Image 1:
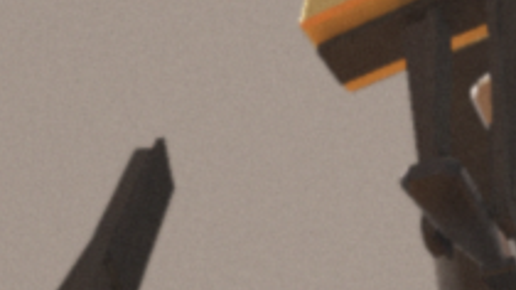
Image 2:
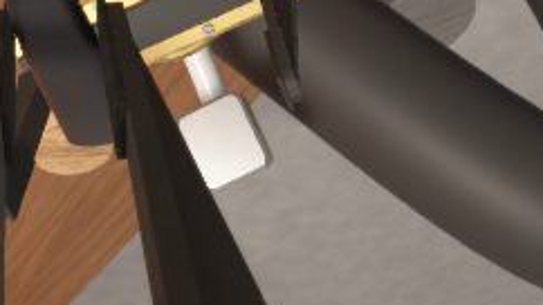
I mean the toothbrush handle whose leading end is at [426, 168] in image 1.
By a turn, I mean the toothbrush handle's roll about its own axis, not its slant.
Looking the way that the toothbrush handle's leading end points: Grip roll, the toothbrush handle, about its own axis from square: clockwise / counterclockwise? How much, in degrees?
0°

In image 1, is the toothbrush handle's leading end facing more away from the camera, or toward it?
toward
